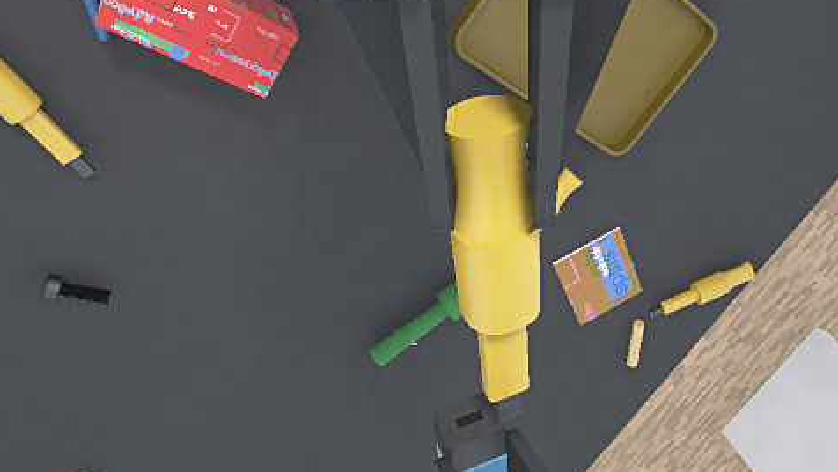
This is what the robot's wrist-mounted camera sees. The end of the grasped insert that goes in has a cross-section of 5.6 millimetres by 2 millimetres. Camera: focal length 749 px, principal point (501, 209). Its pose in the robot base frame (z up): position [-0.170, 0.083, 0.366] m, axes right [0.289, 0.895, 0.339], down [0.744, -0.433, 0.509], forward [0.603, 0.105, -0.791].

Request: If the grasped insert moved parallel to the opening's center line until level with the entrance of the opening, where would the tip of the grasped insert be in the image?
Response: (508, 427)

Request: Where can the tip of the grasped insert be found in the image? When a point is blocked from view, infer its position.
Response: (508, 415)

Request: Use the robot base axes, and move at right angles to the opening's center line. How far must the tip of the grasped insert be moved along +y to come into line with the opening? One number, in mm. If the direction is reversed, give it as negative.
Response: -7.5

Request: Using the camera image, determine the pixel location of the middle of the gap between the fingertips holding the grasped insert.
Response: (492, 212)

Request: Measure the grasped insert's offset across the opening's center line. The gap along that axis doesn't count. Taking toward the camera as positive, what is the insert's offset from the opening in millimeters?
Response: 3.0 mm

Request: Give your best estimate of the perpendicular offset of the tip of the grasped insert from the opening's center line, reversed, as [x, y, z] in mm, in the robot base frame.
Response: [-2.6, -7.5, -5.5]

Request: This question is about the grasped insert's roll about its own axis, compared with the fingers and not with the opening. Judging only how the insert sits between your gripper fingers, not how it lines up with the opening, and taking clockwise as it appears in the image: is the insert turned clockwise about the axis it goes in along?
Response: No

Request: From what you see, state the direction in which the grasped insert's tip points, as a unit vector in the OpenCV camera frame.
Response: [0.05, 0.76, 0.64]

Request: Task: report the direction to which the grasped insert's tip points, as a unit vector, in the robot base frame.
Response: [0.97, -0.22, -0.10]

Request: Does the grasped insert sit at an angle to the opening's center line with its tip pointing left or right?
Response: right

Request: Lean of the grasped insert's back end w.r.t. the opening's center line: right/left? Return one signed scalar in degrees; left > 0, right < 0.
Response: 2

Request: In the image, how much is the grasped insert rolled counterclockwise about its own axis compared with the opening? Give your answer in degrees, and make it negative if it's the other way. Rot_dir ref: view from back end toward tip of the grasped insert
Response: 0

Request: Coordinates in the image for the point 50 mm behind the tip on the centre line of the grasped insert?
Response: (497, 259)

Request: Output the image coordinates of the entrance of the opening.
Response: (469, 418)

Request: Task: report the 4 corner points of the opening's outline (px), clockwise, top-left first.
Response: (454, 419), (479, 409), (483, 418), (459, 428)

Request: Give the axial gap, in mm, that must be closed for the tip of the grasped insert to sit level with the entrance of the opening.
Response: 4.9 mm

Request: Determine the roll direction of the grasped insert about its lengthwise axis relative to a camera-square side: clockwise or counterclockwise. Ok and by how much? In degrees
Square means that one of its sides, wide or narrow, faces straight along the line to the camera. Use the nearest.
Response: counterclockwise, 20°

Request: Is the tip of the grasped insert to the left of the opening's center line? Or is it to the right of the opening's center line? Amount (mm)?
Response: right, 9.2 mm

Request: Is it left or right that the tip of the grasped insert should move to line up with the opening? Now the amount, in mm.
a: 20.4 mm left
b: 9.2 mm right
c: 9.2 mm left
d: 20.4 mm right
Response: c

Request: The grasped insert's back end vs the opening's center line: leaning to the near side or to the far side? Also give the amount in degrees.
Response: far side, 1°

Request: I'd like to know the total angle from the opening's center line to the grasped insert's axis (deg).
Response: 2°
